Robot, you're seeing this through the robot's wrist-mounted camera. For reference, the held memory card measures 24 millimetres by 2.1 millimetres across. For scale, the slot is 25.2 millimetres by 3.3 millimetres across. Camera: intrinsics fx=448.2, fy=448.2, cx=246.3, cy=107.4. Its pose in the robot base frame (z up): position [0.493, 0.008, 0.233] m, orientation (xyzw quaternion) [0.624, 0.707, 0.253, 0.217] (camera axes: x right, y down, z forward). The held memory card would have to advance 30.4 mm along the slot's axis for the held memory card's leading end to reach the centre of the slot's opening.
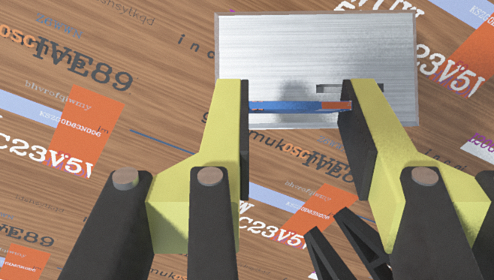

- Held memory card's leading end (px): (287, 110)
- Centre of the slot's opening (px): (349, 88)
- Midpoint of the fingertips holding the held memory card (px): (294, 101)
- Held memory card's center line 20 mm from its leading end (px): (295, 107)
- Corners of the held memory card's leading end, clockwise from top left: (248, 107), (327, 107), (327, 113), (248, 113)
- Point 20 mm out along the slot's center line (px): (363, 83)
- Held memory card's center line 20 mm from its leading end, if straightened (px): (295, 107)
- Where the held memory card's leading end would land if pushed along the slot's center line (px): (280, 113)

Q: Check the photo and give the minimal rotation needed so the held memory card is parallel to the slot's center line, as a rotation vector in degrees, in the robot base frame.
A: [0, 0, 0]

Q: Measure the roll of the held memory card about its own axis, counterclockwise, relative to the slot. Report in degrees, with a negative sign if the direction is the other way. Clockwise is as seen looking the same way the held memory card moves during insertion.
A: -0.8

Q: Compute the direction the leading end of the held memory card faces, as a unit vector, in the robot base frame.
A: [0.65, 0.09, -0.75]

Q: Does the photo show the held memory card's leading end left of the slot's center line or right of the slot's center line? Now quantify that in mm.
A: 25.9 mm left

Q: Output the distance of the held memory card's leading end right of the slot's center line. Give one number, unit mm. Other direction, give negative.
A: -25.9

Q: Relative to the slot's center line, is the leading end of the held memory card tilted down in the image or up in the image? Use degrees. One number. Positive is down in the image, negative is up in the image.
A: 0.0

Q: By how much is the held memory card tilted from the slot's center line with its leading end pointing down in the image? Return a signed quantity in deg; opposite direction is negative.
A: 0.0

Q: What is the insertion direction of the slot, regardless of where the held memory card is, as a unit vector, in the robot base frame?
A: [0.65, 0.09, -0.75]

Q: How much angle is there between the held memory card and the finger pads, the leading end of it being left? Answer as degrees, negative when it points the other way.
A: 0.0

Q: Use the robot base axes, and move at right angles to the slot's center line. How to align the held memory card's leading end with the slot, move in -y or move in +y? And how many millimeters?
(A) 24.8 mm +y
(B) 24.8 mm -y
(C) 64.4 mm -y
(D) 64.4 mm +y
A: A

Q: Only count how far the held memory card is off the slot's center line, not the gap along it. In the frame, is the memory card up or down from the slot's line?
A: It's down from the line in the frame.

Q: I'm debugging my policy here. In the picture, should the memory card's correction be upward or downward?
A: Upward
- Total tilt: 0.0 degrees
